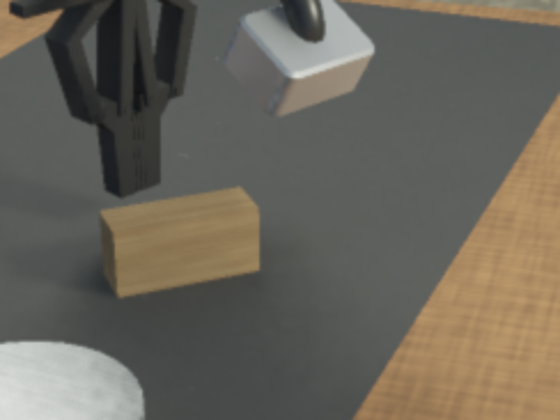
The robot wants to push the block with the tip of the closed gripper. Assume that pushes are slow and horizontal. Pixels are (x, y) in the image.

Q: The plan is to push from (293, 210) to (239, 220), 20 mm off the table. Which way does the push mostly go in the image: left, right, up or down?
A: left

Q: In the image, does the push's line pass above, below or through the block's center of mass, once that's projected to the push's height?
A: Through it

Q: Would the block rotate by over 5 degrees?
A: No.
